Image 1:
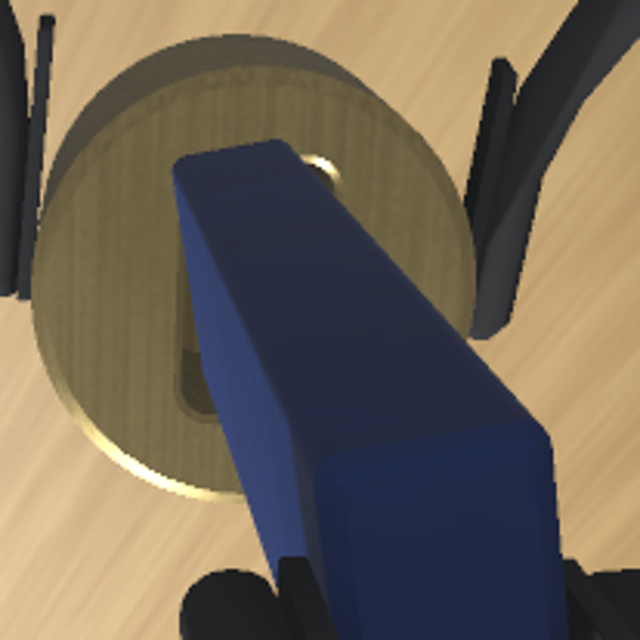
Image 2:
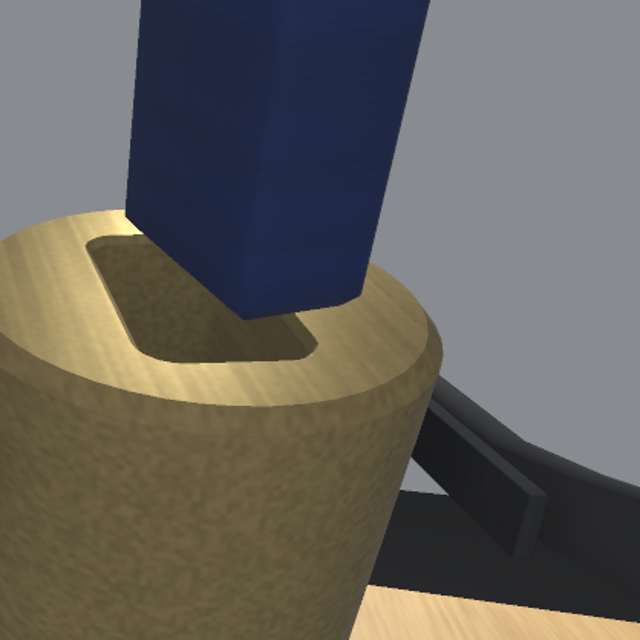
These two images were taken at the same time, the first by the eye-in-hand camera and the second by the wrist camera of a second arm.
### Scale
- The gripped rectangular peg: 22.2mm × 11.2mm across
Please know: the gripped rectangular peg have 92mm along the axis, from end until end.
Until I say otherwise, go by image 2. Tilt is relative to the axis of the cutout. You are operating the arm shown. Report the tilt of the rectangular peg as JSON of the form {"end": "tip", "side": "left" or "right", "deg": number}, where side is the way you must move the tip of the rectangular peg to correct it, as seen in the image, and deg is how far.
{"end": "tip", "side": "left", "deg": 1.8}
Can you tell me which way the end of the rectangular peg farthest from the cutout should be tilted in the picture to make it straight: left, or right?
Right
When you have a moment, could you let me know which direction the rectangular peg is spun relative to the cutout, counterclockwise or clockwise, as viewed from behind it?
Counterclockwise
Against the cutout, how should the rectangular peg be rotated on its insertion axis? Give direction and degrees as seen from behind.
Clockwise 10.7°
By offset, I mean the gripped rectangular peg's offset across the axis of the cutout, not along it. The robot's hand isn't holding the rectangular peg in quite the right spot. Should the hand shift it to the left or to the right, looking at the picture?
It should shift it to the left.
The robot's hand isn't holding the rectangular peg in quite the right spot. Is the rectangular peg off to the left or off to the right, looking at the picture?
It's off to the right.
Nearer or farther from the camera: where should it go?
farther
